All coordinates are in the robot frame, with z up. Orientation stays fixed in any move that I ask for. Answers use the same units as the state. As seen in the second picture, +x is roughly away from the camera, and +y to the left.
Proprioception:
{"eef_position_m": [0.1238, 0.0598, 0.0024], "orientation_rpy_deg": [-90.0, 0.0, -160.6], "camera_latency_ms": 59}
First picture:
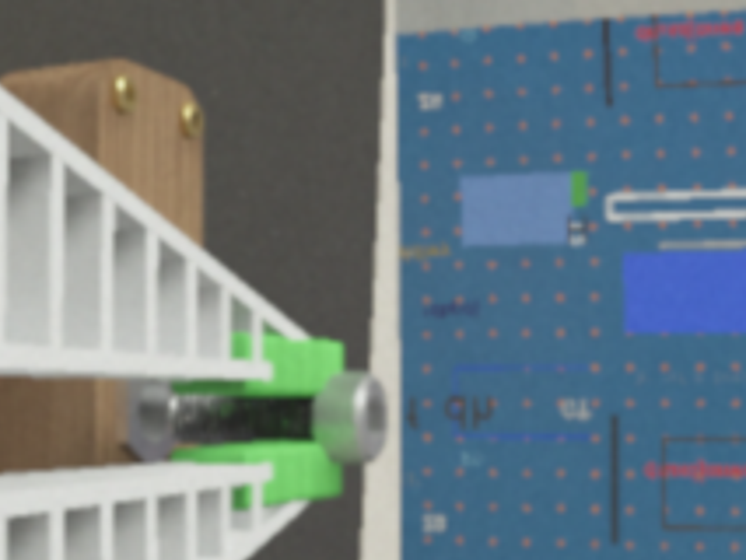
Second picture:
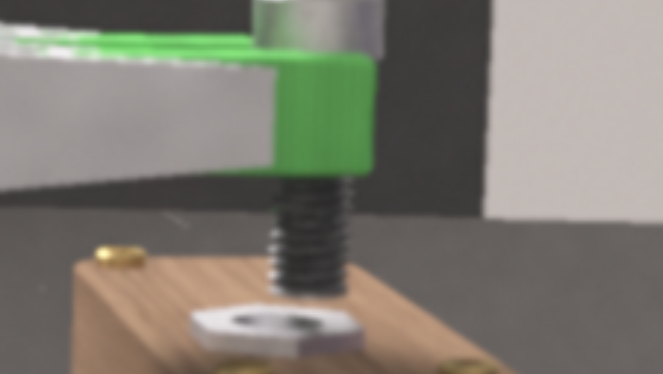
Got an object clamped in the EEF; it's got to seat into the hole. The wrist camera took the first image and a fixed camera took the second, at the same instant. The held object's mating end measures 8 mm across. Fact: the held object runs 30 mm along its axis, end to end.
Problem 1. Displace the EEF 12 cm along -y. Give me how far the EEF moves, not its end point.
[0.0000, -0.1200, 0.0000]
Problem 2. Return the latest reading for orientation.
[-90.0, 0.0, -160.6]
